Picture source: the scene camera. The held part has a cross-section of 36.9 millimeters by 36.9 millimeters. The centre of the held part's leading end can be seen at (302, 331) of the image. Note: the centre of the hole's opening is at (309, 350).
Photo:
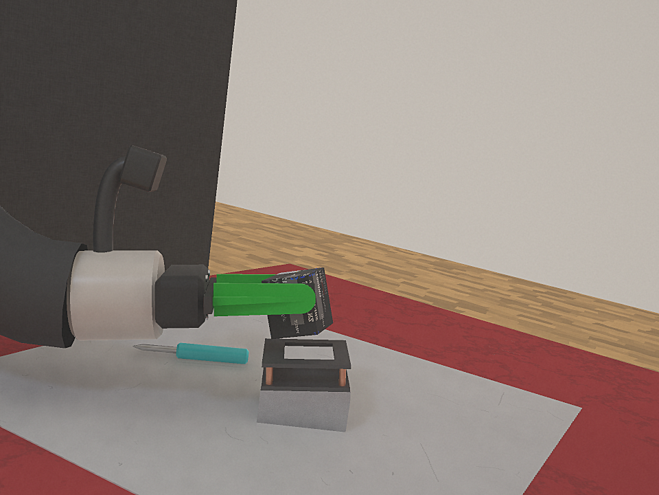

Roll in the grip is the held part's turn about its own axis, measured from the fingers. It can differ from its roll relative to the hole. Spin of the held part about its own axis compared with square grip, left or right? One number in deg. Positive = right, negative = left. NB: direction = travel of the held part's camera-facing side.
-25
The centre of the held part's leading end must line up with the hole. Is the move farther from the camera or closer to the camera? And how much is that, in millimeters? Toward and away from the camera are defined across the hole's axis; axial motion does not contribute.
Hard to tell from this view: probably between 6.0 mm closer and 4.0 mm farther. I'd look again from closer, or from another side.
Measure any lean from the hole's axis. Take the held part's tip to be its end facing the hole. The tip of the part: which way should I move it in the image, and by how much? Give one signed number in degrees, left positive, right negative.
11°
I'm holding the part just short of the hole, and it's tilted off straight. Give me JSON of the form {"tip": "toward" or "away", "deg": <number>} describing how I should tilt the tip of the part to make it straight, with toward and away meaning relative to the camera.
{"tip": "away", "deg": 7}
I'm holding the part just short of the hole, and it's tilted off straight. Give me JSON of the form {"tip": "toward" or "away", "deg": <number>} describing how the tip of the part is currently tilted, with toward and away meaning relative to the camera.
{"tip": "toward", "deg": 7}
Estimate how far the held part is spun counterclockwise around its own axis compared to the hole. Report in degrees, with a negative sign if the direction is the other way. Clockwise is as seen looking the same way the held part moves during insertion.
-20
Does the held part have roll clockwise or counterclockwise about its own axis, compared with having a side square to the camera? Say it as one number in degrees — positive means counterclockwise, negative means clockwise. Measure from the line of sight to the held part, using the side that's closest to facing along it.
-22
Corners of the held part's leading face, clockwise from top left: (272, 339), (289, 328), (332, 323), (317, 334)
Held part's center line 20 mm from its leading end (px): (298, 305)
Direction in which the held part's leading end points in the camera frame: [0.16, 0.98, 0.08]
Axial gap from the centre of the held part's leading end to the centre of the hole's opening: 15.6 mm
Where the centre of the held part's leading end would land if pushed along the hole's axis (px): (302, 351)
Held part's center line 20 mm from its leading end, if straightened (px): (303, 305)
